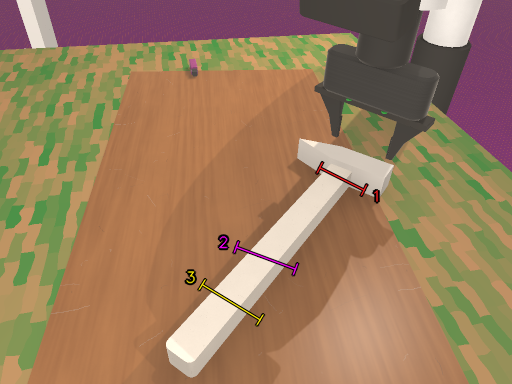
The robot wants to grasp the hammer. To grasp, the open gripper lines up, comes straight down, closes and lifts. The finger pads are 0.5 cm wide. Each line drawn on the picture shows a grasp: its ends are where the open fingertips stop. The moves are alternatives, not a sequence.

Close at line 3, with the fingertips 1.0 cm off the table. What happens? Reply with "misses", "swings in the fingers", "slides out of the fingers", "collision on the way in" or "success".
swings in the fingers

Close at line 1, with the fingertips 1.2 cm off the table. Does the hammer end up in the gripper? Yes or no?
Yes
